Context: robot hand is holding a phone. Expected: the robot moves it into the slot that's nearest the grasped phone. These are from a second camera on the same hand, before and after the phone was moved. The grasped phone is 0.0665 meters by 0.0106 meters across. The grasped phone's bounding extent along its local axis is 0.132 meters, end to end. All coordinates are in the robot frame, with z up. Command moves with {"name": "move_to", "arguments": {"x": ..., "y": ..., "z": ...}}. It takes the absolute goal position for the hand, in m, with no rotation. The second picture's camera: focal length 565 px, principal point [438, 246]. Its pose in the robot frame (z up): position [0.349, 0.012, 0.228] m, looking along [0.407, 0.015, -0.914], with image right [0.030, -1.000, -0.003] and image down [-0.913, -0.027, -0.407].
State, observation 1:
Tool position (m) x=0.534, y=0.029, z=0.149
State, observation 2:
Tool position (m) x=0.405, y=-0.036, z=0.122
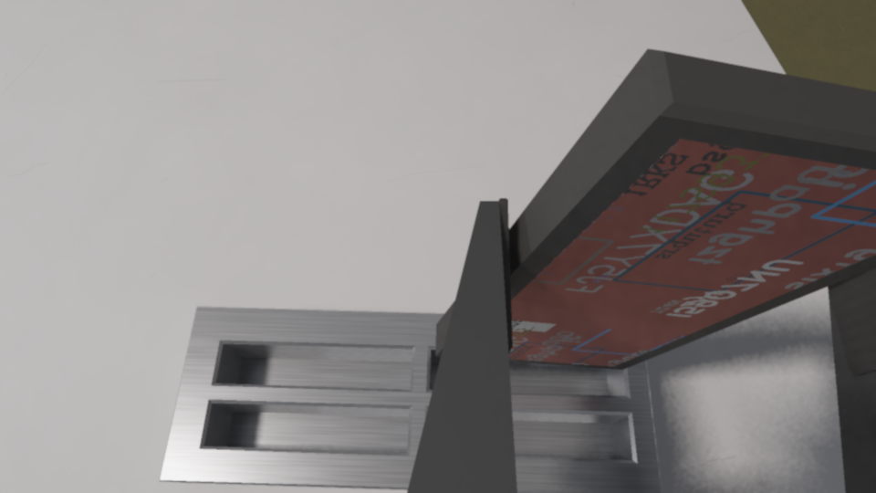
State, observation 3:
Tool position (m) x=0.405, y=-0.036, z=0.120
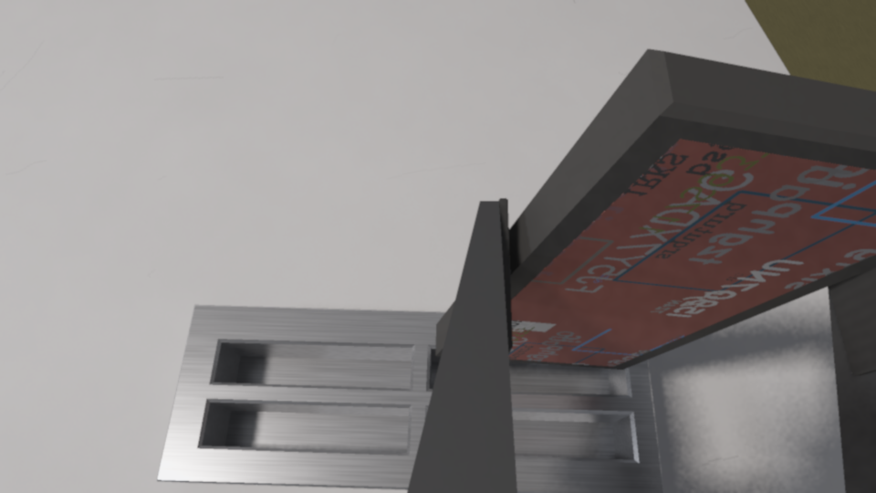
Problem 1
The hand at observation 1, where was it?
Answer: x=0.534, y=0.029, z=0.149

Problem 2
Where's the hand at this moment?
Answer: x=0.405, y=-0.036, z=0.120
